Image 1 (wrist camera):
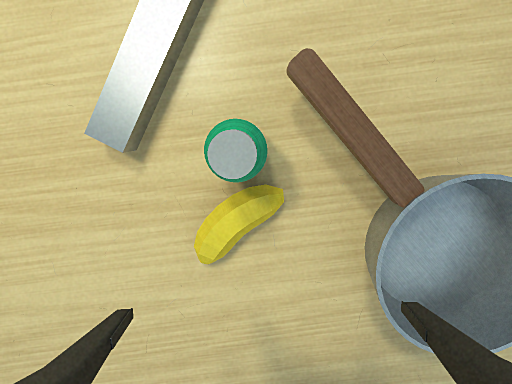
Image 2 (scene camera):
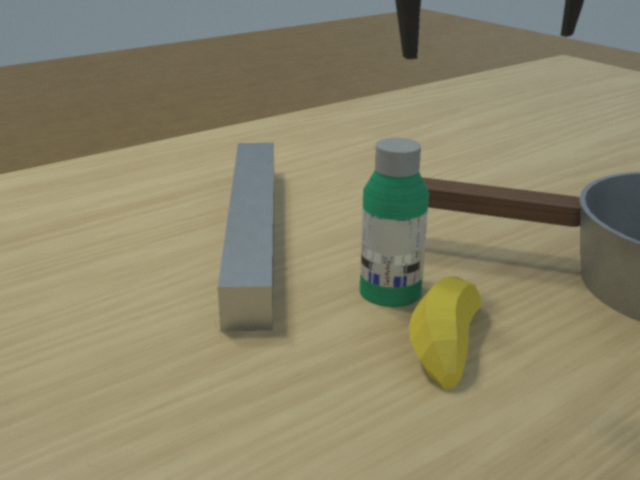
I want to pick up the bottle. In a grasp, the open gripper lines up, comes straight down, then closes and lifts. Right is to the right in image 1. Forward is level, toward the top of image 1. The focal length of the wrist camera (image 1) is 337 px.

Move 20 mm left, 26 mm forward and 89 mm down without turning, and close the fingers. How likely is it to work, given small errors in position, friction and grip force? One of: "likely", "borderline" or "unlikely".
unlikely

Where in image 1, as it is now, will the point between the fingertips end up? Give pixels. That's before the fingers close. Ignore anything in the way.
(232, 199)

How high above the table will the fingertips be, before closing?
84 mm

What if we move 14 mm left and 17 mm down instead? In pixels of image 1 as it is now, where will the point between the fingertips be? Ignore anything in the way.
(234, 288)

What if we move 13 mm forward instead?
(266, 278)

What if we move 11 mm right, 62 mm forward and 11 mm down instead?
(294, 150)

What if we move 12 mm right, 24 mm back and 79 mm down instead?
(281, 279)

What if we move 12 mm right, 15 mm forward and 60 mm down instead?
(285, 229)

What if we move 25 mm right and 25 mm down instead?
(317, 280)

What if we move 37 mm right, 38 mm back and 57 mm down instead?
(326, 318)

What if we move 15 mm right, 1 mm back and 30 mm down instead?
(295, 278)
